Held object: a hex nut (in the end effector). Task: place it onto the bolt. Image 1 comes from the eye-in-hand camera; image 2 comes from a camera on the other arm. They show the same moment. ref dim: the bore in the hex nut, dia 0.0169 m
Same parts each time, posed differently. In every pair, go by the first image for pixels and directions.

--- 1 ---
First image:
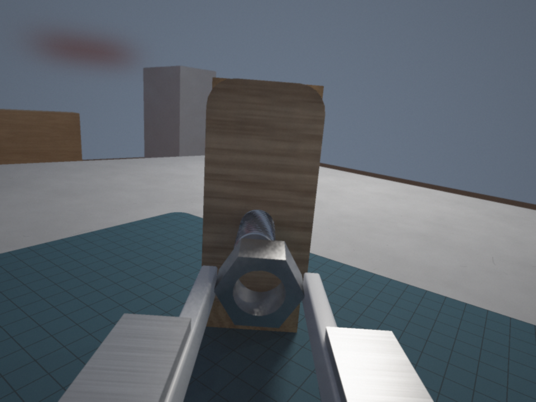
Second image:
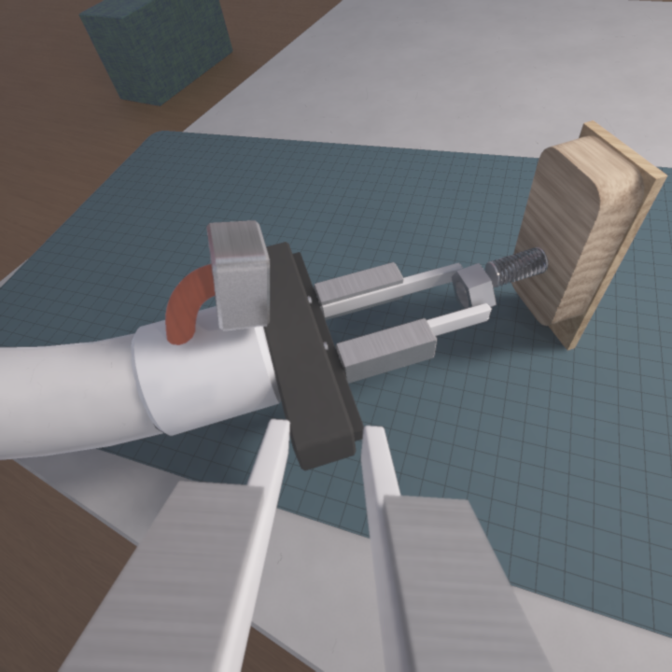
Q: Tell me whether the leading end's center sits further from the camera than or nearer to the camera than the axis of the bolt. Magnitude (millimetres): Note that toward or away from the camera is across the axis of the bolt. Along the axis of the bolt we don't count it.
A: further, 5 mm
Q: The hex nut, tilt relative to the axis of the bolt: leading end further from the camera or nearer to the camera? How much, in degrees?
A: nearer, 4.6°
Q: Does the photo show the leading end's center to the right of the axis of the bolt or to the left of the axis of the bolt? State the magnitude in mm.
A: right, 3 mm
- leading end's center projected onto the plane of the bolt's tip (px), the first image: [260, 265]
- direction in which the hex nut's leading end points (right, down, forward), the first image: [0.01, -0.33, 0.94]

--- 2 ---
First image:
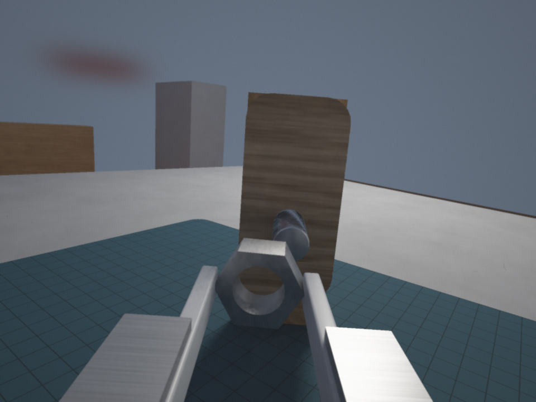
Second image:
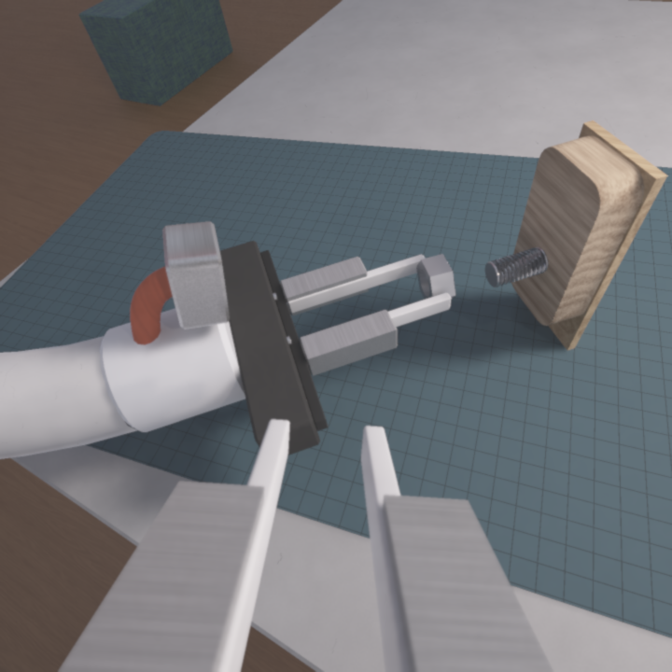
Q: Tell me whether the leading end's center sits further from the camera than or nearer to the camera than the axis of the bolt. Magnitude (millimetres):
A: further, 3 mm
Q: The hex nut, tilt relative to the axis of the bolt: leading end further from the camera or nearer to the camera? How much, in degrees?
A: further, 0.3°
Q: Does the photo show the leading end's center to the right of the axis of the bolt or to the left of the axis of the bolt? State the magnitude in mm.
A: left, 11 mm
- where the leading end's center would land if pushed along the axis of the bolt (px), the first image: [264, 251]
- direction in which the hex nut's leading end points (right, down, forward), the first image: [0.07, -0.21, 0.97]

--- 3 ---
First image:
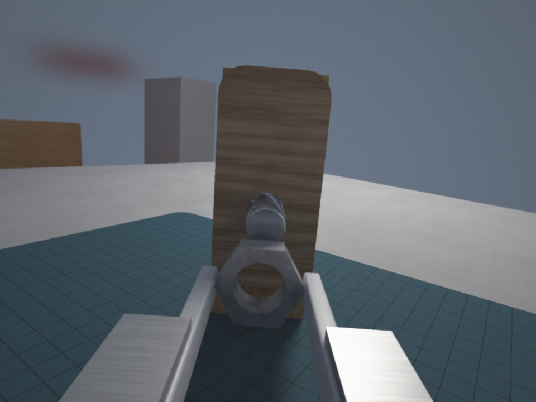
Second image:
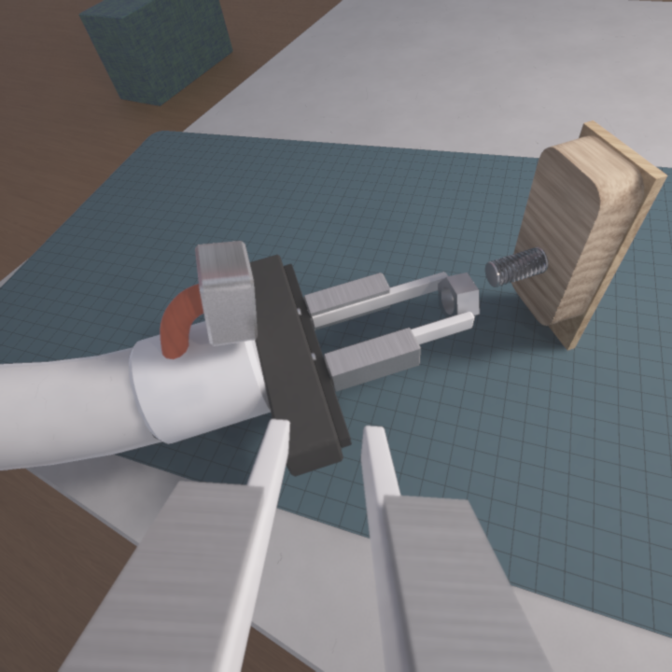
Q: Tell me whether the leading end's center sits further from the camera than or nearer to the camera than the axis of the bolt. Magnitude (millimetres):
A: further, 14 mm
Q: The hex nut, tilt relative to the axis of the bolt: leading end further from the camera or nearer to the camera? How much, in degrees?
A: further, 6.5°
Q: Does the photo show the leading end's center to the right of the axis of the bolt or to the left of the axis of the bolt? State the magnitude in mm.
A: left, 1 mm
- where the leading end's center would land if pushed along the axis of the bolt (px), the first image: [261, 262]
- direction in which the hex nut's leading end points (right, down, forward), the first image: [0.00, -0.11, 0.99]

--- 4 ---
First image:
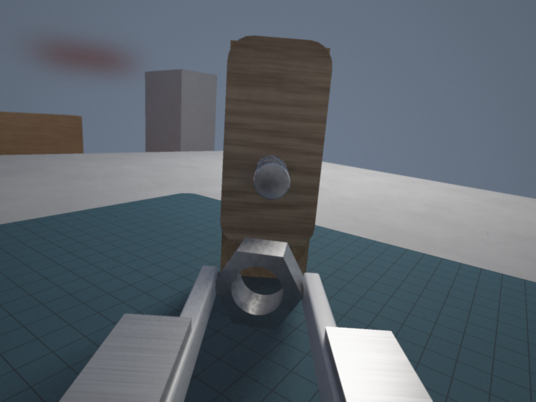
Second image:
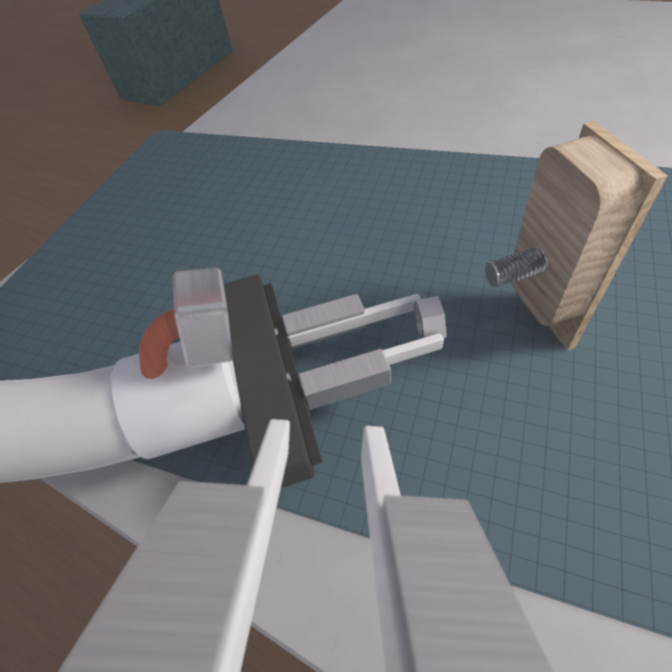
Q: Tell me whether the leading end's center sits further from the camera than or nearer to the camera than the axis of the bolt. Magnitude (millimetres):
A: further, 28 mm
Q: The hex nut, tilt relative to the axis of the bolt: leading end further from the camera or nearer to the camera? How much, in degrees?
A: further, 0.7°
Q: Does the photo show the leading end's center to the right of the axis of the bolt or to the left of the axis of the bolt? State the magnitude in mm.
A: left, 3 mm
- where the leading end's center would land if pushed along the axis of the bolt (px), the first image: [264, 244]
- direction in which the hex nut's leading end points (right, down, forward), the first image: [0.15, -0.22, 0.96]
